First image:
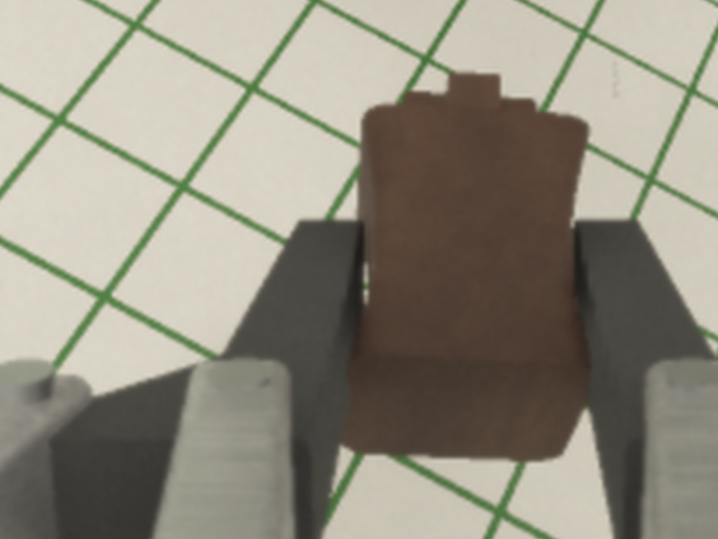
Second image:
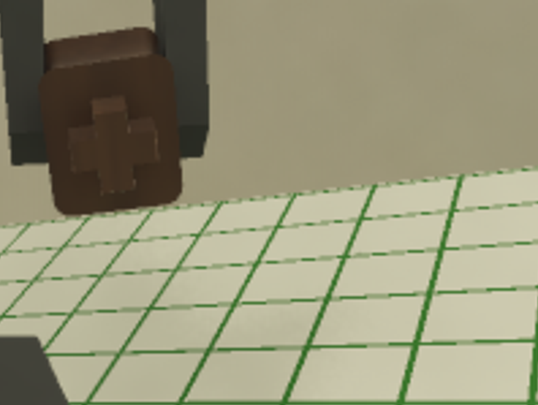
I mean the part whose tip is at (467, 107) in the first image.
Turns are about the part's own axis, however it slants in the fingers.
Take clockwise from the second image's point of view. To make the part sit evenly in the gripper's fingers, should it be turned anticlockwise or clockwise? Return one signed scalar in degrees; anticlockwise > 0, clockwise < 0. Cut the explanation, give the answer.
-6
